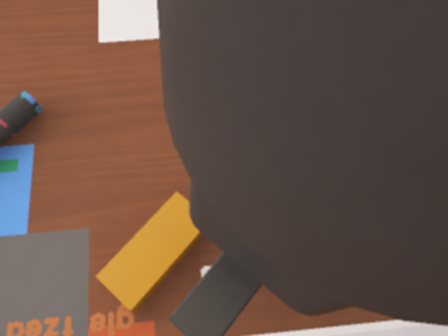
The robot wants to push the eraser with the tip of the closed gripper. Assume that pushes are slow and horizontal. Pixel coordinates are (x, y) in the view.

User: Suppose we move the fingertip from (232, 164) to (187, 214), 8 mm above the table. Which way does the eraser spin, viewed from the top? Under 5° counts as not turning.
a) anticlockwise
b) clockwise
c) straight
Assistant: c
